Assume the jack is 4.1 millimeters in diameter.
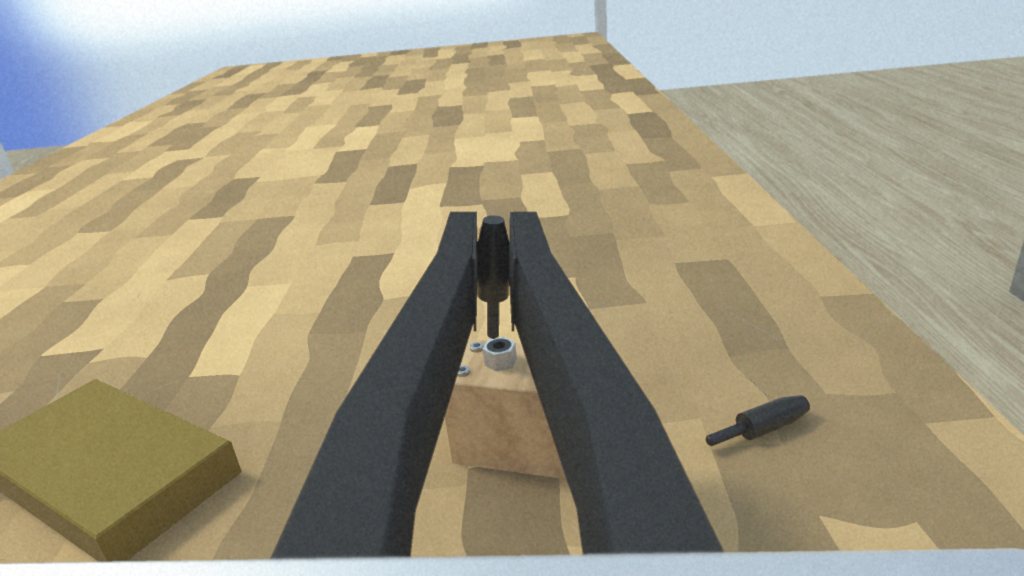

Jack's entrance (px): (499, 345)
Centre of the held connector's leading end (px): (493, 336)
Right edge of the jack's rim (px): (505, 344)
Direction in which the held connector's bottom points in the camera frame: [-0.02, 0.87, 0.50]
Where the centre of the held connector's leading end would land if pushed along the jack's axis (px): (494, 350)
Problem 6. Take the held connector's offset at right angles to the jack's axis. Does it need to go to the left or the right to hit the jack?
right
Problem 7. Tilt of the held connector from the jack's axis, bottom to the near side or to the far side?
Far side
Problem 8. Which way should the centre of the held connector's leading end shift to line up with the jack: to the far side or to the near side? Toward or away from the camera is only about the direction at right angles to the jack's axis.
Far side
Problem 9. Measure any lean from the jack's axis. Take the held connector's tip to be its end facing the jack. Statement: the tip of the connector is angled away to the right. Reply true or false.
false
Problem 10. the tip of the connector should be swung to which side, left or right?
right
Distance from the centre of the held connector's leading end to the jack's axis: 3.1 mm
